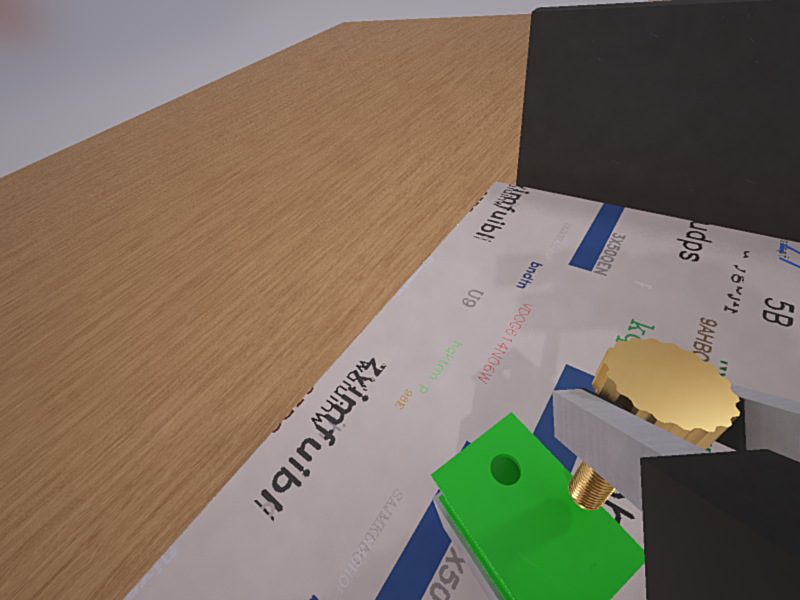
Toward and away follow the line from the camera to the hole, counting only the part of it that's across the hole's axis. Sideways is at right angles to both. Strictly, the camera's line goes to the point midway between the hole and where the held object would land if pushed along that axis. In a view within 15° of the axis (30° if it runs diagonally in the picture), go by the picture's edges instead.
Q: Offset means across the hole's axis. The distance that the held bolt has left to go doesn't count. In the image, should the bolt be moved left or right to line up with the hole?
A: Left
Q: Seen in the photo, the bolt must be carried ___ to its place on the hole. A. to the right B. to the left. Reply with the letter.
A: B
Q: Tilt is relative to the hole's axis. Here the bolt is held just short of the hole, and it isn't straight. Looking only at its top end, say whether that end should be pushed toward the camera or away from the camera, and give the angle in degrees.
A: Toward the camera, 11.8°
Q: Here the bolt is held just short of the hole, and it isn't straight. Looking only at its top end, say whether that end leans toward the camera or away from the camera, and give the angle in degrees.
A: Away from the camera, 11.8°
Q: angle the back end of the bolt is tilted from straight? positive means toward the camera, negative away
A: -11.8°
